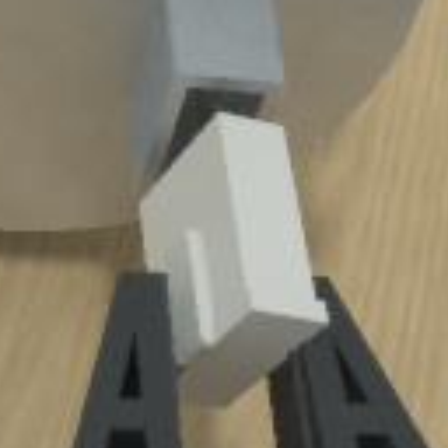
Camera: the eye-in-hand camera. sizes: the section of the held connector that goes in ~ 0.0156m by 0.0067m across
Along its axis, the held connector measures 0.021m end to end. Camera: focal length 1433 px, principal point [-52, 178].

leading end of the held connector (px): [208, 164]
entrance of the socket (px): [206, 146]
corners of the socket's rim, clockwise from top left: [187, 87], [265, 93], [224, 199], [152, 194]
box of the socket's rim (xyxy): [152, 87, 265, 199]
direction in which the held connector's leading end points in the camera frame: [-0.02, -0.82, 0.57]
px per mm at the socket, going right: 10.7
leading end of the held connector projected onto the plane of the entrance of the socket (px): [206, 147]
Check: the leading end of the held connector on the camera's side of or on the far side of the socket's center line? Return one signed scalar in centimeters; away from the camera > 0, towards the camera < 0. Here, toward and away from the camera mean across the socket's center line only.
0.01
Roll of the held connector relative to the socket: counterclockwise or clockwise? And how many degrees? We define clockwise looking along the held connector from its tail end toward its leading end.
clockwise, 16°
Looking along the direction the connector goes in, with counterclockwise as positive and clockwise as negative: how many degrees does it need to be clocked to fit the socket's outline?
16°
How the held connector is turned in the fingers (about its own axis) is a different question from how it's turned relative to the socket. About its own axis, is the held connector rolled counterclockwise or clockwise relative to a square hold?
clockwise
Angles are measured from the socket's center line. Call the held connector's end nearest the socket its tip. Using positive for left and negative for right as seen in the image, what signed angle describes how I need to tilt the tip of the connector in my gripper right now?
-2°
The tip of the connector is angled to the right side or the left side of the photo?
It is angled to the left side.
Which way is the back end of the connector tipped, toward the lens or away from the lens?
Away from the lens
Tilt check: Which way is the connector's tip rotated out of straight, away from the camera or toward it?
The tip is rotated 4° toward the camera.
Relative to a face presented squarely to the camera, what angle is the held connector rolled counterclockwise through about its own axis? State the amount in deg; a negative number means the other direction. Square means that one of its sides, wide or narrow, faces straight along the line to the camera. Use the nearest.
-34
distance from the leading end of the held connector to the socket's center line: 0.01 cm
